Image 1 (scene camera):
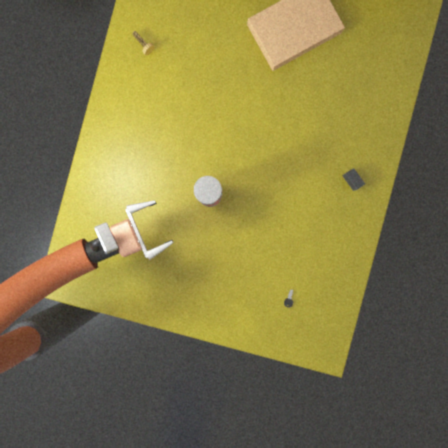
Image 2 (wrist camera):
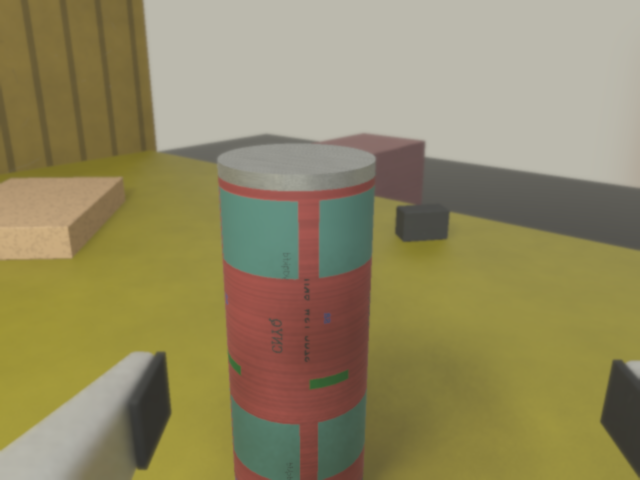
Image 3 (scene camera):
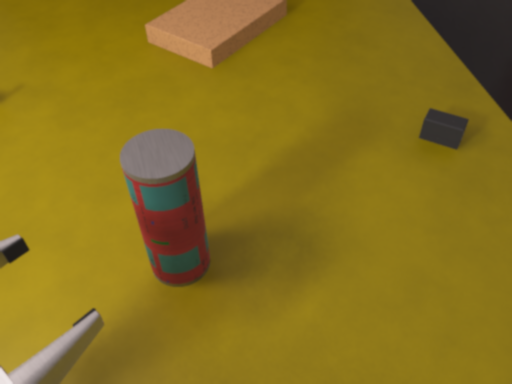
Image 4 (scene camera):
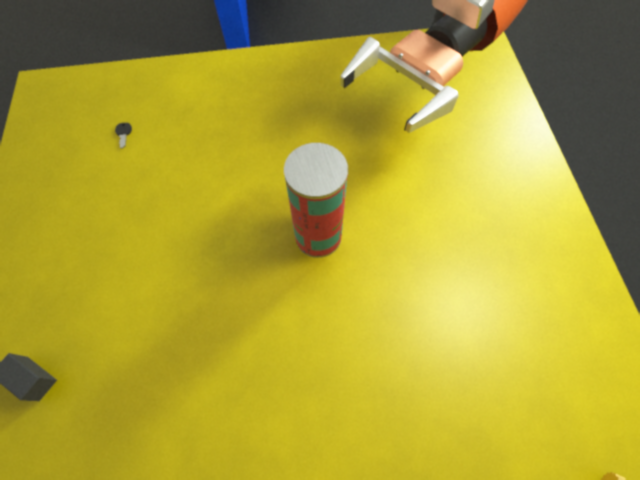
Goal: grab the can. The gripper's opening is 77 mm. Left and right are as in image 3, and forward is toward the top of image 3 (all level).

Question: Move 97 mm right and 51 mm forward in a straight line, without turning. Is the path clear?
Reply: No.
